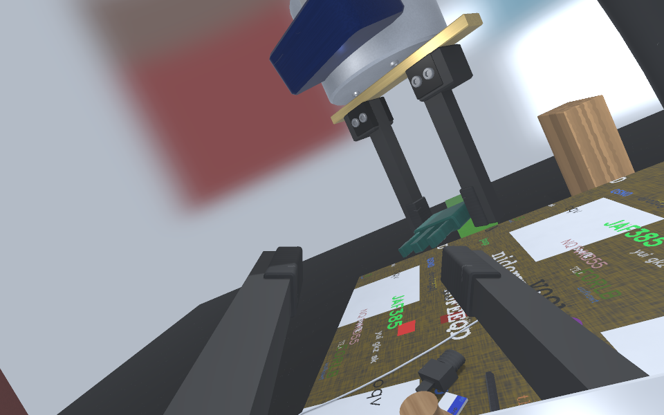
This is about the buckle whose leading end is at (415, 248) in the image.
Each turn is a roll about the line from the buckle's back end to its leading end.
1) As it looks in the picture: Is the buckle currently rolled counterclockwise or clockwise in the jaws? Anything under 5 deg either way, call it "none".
counterclockwise
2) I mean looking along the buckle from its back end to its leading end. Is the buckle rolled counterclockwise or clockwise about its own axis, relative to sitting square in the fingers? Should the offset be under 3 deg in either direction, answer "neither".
clockwise
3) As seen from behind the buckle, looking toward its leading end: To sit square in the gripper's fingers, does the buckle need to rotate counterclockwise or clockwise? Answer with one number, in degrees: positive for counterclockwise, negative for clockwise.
9
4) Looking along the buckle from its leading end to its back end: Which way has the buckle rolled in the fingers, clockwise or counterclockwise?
counterclockwise
